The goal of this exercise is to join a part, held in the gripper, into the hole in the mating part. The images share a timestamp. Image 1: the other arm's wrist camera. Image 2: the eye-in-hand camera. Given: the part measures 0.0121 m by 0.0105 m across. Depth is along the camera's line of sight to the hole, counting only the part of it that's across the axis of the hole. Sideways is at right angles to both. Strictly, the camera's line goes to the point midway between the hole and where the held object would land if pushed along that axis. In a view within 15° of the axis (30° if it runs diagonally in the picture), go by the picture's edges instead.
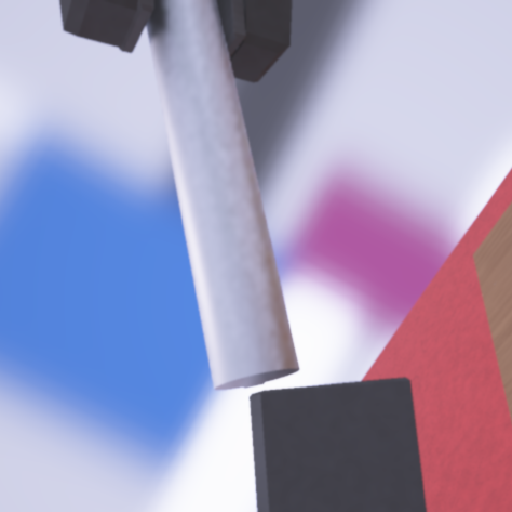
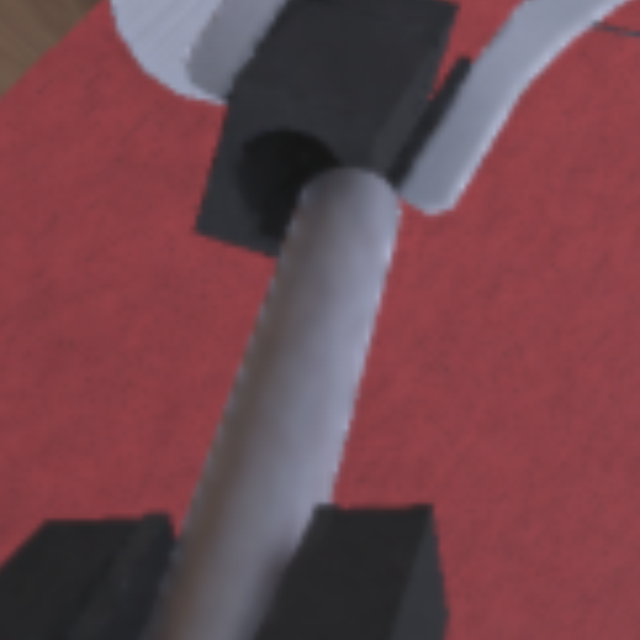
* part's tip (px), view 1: (258, 379)
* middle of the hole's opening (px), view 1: (319, 385)
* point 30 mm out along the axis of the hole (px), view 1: (297, 153)
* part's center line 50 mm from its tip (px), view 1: (185, 32)
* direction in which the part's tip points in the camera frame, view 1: [0.23, 0.94, -0.24]
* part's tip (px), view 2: (349, 209)
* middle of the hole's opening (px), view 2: (286, 180)
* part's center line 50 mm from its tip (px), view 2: (239, 575)
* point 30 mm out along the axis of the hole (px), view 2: (180, 327)
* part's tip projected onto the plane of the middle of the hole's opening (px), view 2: (353, 204)
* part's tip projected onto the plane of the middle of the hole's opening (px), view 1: (258, 391)

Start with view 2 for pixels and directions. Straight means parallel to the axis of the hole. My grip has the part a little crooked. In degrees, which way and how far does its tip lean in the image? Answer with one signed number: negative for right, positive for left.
8.2°

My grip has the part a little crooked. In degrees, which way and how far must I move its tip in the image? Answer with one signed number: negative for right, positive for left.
-8.2°

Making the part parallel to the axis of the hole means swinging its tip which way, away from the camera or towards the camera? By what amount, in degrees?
away, 3.4°

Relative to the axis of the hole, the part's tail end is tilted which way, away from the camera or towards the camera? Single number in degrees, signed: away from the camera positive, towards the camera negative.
3.4

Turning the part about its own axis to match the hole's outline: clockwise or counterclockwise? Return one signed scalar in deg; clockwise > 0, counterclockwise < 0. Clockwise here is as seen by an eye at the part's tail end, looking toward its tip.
0.4

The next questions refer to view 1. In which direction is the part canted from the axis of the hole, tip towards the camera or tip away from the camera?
towards
